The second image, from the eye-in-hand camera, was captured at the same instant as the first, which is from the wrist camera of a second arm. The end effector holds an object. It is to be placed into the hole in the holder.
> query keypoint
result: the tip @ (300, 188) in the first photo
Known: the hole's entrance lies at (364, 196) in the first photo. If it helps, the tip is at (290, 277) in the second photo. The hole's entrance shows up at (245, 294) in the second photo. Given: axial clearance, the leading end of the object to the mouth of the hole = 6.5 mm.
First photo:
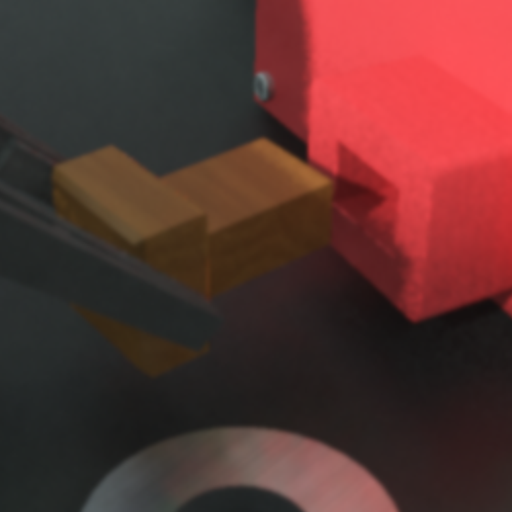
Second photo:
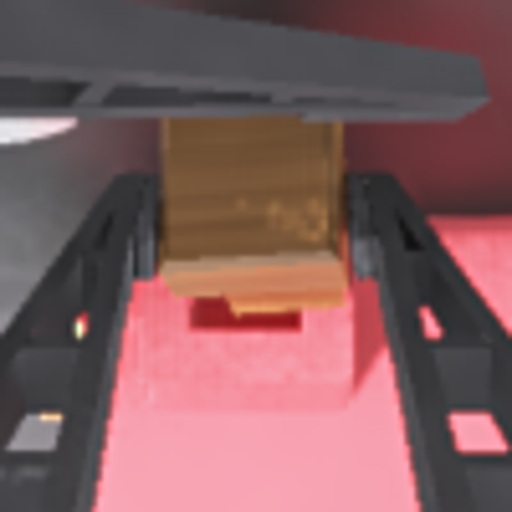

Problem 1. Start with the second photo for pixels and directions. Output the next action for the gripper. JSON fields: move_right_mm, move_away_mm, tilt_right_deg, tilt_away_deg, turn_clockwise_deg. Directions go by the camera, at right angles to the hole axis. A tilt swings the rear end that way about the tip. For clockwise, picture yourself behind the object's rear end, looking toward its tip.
{"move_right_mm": -6.3, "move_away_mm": 0.0, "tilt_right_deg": 9, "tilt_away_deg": -2, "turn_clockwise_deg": 0}
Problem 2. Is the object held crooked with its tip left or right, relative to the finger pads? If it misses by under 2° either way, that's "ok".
Right
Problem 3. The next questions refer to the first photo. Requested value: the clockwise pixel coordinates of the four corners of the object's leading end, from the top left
(270, 142), (333, 182), (331, 236), (269, 194)
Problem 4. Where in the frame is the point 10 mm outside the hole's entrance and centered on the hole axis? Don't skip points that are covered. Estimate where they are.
(301, 214)
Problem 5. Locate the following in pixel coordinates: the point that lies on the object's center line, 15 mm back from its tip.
(213, 224)
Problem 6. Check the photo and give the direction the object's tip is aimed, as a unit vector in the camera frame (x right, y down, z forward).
[0.79, -0.31, 0.53]
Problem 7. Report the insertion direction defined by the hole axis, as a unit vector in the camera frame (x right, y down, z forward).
[0.87, -0.22, 0.44]
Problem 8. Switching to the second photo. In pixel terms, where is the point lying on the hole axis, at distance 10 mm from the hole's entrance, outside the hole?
(243, 271)
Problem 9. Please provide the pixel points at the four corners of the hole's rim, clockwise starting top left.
(191, 260), (299, 258), (301, 329), (190, 330)
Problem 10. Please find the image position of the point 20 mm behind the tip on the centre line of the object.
(265, 222)
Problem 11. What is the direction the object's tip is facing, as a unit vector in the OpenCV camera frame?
[0.21, 0.44, 0.87]
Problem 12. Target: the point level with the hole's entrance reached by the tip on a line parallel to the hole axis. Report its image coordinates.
(290, 292)
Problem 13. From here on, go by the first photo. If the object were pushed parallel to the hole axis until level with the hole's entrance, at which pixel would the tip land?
(339, 177)
